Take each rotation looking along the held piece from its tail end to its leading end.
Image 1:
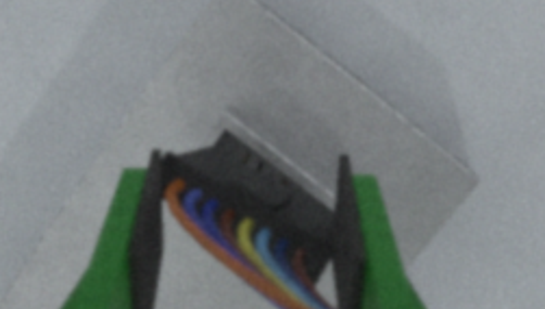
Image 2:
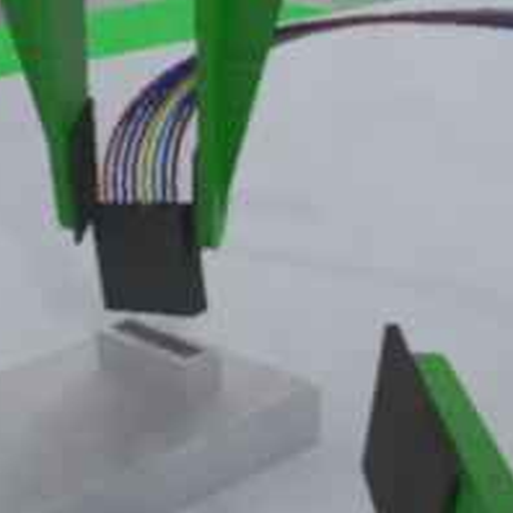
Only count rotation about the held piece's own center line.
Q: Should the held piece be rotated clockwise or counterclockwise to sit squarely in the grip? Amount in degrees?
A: Counterclockwise, 26 deg

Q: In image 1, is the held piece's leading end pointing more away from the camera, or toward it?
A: Away

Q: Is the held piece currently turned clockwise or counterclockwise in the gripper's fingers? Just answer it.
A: Clockwise
